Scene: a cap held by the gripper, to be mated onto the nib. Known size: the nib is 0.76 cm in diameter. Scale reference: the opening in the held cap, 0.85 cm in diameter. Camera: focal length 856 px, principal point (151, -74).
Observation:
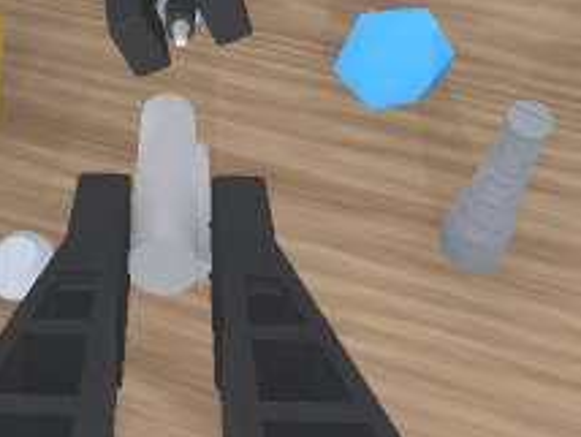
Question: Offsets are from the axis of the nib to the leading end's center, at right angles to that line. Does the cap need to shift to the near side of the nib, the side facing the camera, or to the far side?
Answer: near
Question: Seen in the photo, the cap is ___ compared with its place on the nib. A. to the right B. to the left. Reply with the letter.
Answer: B
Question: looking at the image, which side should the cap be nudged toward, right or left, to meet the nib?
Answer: right
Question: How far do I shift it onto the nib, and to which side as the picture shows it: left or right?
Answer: 2 mm to the right
